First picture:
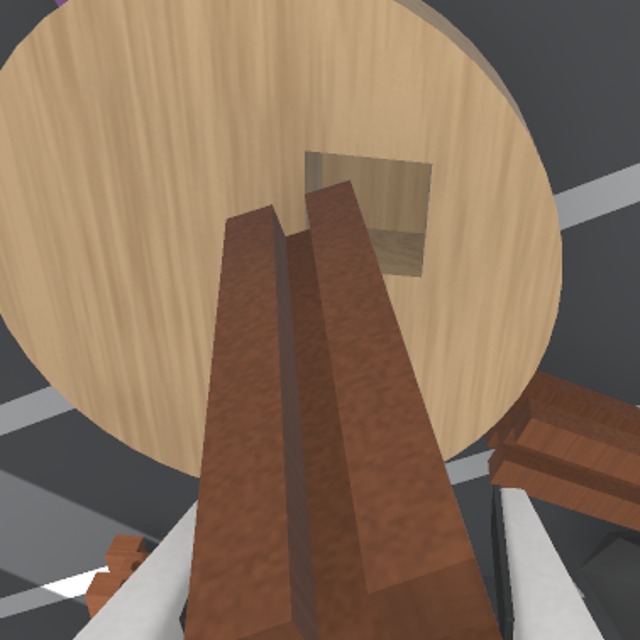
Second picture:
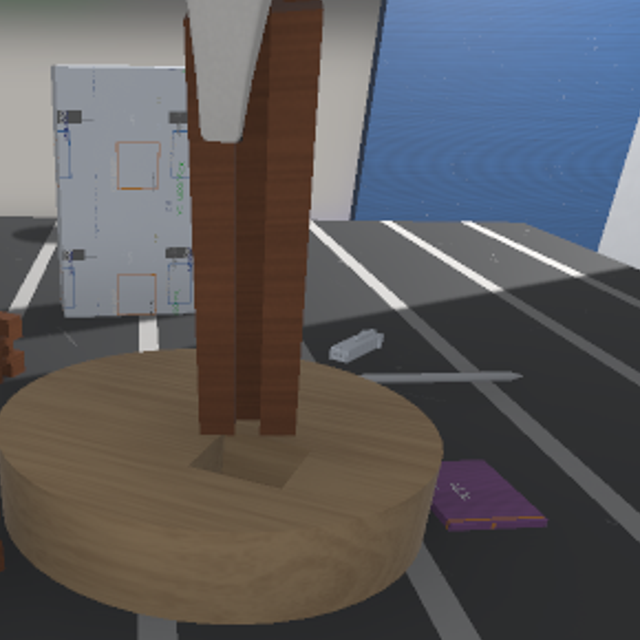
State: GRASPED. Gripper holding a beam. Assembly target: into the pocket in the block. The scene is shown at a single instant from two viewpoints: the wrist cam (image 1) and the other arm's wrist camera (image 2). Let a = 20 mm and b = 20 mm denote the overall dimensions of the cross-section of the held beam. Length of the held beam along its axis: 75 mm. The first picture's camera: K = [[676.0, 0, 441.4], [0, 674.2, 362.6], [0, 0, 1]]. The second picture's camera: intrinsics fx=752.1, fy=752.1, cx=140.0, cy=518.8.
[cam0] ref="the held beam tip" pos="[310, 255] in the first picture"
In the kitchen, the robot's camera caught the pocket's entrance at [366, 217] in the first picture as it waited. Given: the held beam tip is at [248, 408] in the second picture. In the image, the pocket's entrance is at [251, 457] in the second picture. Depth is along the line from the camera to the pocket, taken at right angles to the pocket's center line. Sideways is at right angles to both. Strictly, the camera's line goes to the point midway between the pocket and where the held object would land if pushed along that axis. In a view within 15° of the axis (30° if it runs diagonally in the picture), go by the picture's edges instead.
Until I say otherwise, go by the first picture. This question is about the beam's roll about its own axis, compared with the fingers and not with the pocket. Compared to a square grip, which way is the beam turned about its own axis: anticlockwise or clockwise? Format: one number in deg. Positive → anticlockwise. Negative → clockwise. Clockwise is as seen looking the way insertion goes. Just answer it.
+14
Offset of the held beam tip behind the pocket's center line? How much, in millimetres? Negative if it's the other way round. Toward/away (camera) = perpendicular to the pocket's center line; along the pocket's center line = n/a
+6
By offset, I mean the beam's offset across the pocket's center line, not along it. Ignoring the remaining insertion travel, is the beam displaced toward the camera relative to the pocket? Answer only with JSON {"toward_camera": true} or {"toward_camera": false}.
{"toward_camera": false}
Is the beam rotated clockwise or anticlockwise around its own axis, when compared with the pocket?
anticlockwise
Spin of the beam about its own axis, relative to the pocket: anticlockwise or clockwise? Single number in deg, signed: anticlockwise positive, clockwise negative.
+19
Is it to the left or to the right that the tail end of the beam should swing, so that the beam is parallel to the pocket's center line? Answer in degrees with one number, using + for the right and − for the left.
-12
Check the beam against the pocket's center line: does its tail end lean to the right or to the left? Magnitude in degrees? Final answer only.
right, 12 deg
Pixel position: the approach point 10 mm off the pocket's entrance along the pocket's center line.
[360, 241]
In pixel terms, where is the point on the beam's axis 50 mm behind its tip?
[341, 459]
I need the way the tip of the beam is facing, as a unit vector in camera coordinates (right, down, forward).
[-0.22, -0.55, 0.80]
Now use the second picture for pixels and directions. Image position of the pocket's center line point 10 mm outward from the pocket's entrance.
[255, 414]
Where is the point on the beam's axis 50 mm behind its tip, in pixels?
[252, 170]
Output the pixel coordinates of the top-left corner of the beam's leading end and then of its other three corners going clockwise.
[206, 383], [294, 383], [295, 436], [199, 434]
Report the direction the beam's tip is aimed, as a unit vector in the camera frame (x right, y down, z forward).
[0.08, 0.74, 0.67]
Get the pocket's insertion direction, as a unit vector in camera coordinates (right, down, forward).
[-0.01, 0.86, 0.51]
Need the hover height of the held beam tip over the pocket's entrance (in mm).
7 mm
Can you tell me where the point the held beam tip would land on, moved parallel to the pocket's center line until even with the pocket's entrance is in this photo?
[245, 439]
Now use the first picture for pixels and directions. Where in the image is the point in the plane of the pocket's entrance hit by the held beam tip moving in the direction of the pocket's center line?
[317, 237]
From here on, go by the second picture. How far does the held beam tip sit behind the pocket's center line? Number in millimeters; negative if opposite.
+9
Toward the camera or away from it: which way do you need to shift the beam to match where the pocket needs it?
Toward
